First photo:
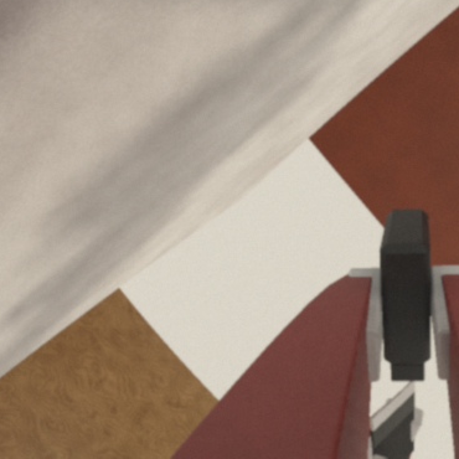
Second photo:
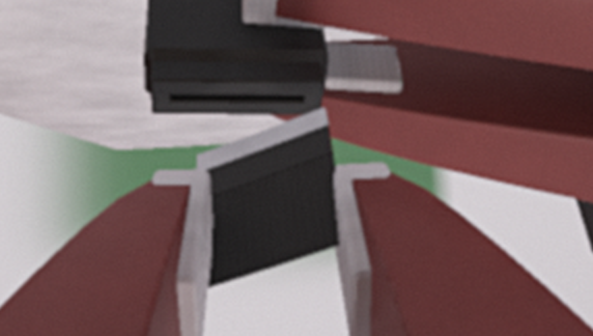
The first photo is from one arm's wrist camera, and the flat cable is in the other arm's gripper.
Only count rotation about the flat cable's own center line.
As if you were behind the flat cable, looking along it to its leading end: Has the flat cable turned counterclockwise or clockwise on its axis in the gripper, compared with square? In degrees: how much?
23.1° counterclockwise
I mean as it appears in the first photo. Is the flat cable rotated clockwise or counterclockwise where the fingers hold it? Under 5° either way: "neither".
clockwise
